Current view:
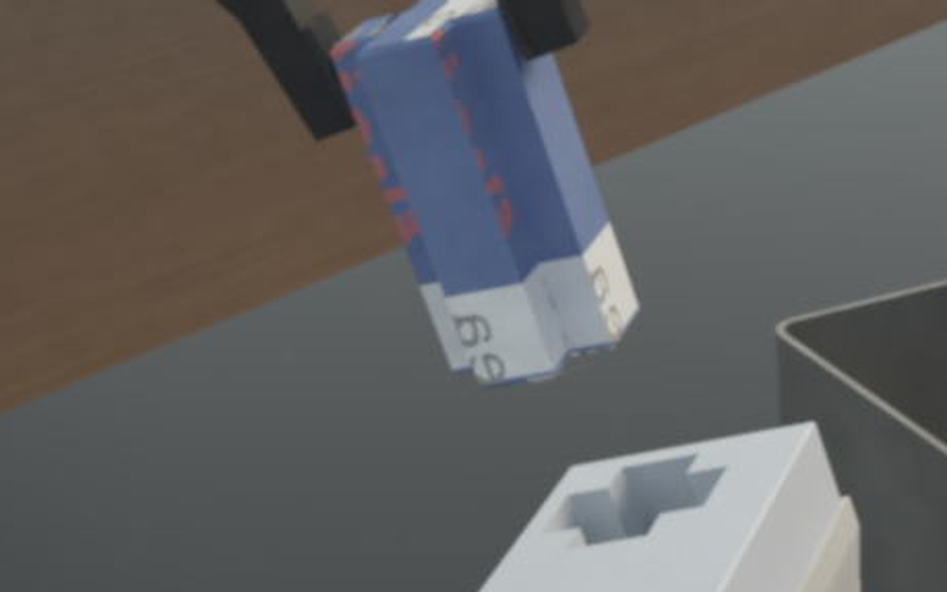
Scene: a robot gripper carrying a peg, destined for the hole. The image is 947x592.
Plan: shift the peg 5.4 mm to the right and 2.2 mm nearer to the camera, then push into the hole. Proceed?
No. Tilt the peg's back end 2.2° further from the camera, pivoting on its tip. Then make that move, and push it straight in.
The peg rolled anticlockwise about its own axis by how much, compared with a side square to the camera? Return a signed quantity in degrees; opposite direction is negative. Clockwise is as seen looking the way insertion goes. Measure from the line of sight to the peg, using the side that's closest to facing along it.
-26.7
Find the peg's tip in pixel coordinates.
[548, 346]
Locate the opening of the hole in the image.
[633, 500]
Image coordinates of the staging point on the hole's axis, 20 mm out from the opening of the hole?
[602, 415]
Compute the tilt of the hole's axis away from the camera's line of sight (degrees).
68.9
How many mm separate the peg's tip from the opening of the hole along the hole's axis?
37.2 mm
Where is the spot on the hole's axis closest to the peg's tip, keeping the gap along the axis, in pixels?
[574, 340]
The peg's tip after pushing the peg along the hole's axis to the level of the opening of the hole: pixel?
[608, 505]
